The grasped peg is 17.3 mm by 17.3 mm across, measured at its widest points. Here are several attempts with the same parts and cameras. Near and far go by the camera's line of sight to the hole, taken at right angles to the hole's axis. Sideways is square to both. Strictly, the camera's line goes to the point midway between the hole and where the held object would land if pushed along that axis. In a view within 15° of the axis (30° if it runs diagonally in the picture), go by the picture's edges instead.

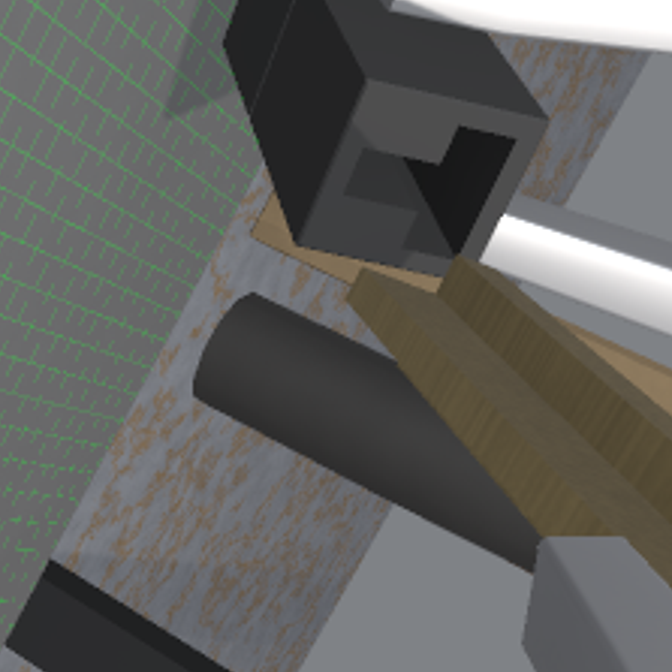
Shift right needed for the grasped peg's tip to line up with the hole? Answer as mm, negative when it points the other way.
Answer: 8
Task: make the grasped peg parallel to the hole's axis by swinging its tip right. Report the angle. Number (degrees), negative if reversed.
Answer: 8
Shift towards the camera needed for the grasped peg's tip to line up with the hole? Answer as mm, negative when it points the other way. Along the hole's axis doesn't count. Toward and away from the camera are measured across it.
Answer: 9
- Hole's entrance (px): (419, 186)

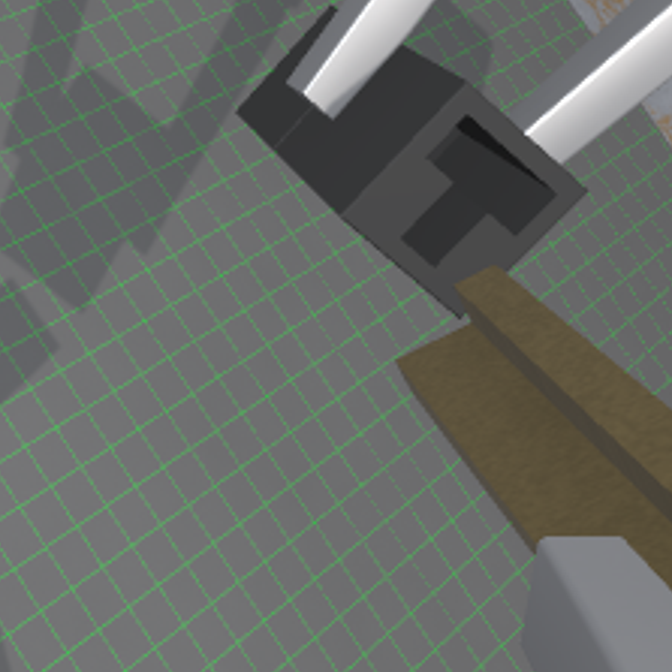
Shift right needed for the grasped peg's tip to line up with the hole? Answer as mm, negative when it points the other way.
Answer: 8
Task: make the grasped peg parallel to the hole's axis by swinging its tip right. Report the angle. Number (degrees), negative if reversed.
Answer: -5
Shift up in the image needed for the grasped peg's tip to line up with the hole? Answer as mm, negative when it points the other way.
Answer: 13
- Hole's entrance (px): (464, 204)

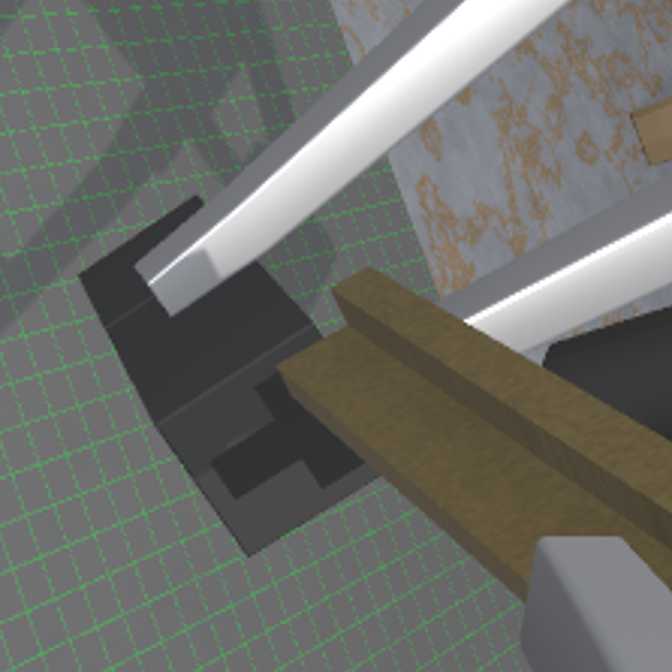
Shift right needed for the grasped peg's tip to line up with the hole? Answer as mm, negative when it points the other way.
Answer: -6
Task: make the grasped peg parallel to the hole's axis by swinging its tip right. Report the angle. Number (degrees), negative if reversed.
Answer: 4
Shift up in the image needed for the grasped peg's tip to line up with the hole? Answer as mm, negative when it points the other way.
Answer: -16
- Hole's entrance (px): (280, 444)

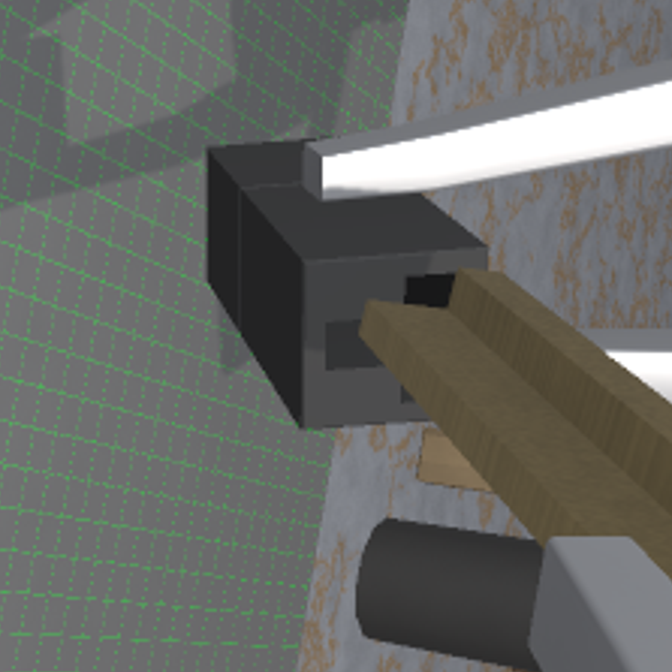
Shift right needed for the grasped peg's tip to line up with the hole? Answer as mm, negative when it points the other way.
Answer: 0
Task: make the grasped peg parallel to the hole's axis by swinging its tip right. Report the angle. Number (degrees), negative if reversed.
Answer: -1
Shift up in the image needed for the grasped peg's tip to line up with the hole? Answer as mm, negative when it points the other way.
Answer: -7
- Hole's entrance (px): (393, 341)

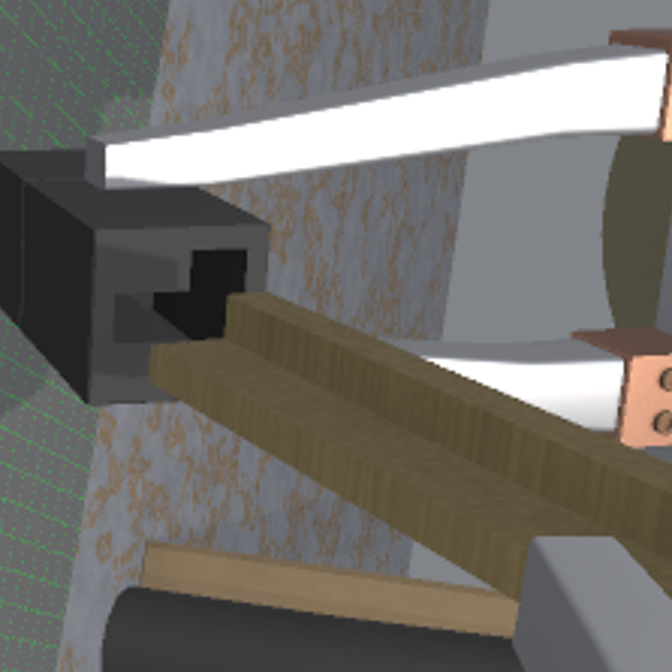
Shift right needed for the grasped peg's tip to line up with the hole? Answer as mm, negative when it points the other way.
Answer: 2
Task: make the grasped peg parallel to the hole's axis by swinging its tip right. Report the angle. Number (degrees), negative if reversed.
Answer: 10
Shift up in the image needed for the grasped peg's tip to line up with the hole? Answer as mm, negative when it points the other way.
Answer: 1
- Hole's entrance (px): (178, 316)

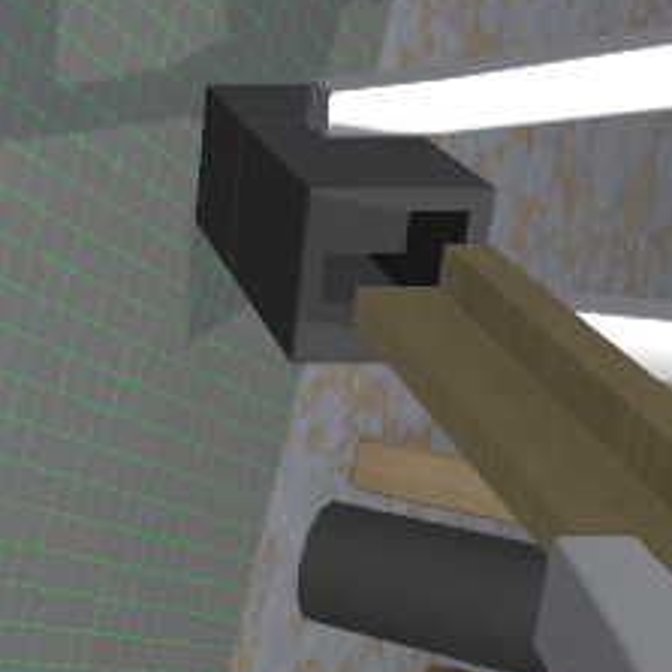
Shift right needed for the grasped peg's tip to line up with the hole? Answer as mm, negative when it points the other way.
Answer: 0
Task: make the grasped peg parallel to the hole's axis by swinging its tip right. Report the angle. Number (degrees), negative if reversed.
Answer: 0
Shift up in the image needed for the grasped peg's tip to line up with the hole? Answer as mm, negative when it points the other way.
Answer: 0
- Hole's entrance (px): (391, 277)

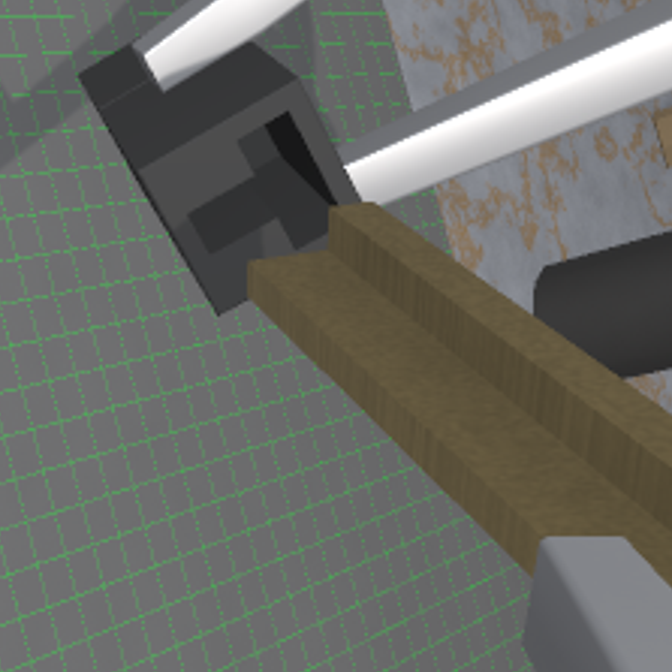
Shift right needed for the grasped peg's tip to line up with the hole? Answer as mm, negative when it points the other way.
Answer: -2
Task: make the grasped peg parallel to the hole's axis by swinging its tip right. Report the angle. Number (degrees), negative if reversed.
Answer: 10
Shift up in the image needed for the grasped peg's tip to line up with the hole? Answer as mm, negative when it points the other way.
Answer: 3
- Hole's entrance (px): (257, 201)

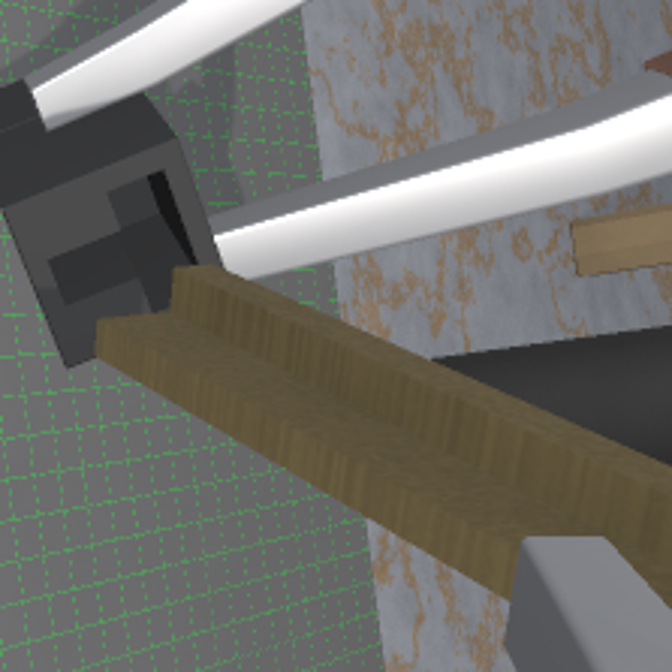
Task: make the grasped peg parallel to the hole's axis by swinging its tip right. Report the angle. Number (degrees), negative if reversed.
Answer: 21
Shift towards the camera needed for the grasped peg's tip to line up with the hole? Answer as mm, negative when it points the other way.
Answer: 5
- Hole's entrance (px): (120, 257)
